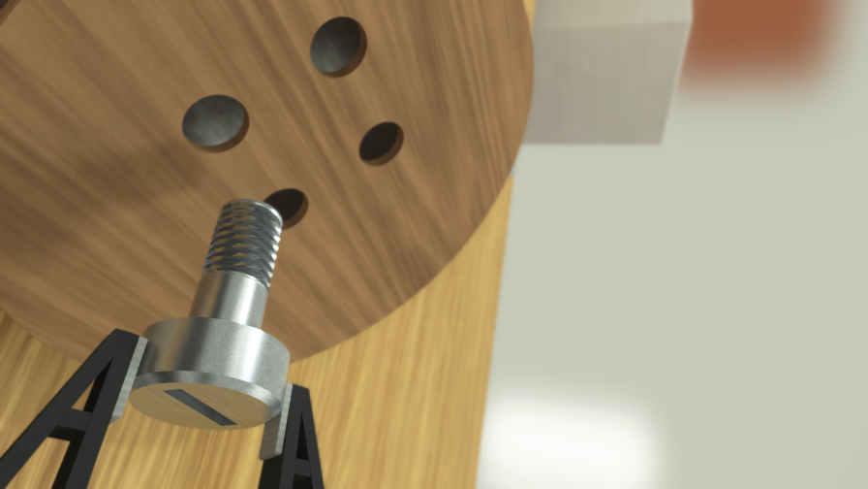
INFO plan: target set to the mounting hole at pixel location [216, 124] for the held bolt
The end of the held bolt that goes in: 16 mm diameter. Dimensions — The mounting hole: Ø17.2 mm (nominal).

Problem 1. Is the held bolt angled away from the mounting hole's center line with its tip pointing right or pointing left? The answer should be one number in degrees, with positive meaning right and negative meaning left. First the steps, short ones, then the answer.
Tip at [252, 217]
30 mm back along its center line: [225, 320]
If it were straight, that would be at [300, 296]
The difference has a component of 77.4 px left
At about 4.67 px/mm, that's 77.4 / 4.67 = 16.6 mm
Its tail end leans asin(16.6 / 30) = 34° that way, so its tip points right
Final answer: 34
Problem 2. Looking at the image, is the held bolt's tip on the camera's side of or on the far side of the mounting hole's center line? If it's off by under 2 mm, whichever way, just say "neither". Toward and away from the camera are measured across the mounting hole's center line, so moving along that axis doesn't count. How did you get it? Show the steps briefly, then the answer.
Tip at [252, 217], mounting hole at [216, 124]
Gap along the axis ≈ 22.0 mm
Pushed straight in, it lands at [223, 170]
Its miss has a component of 43.4 px away from the camera
Scale that way ≈ 3.17 px/mm
Offset = 43.4 / 3.17 = 13.7 mm
Final answer: Far side
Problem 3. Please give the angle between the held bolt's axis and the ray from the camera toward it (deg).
53
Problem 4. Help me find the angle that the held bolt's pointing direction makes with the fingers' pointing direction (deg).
0
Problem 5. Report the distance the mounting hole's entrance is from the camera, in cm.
15.4 cm
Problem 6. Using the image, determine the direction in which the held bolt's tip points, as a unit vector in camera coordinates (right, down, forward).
[0.00, -0.80, 0.60]
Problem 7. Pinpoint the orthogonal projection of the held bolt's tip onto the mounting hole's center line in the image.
[247, 171]
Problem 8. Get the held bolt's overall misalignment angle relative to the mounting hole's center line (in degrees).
34
